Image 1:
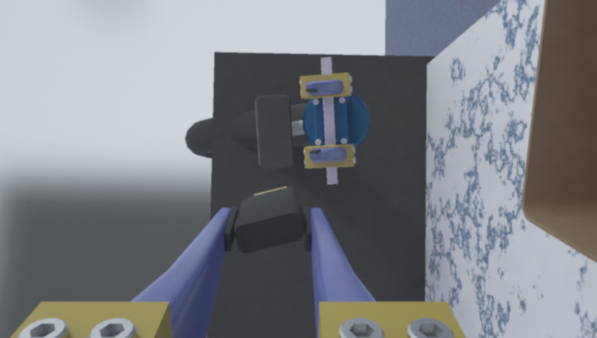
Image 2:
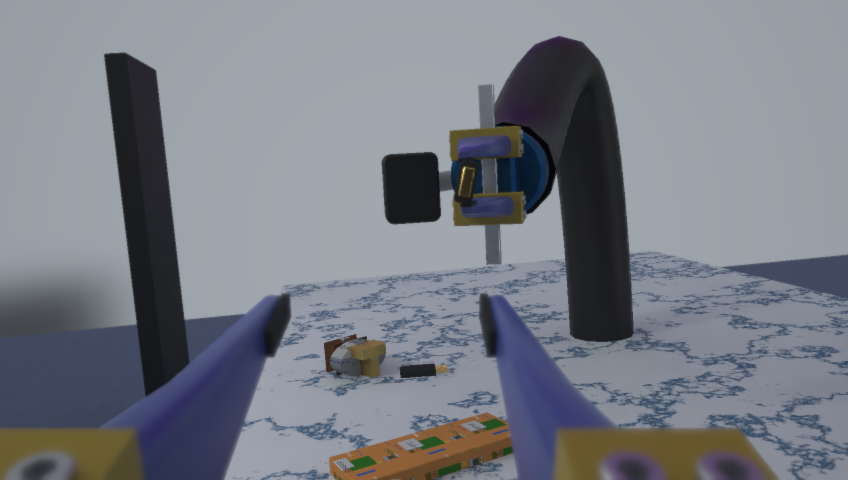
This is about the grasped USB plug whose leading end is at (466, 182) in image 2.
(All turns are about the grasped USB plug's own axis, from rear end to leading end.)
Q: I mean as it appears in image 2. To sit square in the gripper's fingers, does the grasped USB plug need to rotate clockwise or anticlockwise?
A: Anticlockwise

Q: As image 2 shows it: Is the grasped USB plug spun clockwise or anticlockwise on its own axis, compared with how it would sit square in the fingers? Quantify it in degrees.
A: Clockwise, 14 deg

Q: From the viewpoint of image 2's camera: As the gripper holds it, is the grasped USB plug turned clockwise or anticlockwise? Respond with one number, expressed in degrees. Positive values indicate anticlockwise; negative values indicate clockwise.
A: -14

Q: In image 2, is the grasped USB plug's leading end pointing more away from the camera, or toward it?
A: Toward

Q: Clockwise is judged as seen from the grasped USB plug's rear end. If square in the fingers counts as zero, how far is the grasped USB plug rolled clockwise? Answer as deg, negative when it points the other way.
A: -14

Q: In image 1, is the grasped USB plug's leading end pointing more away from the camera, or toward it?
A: Away
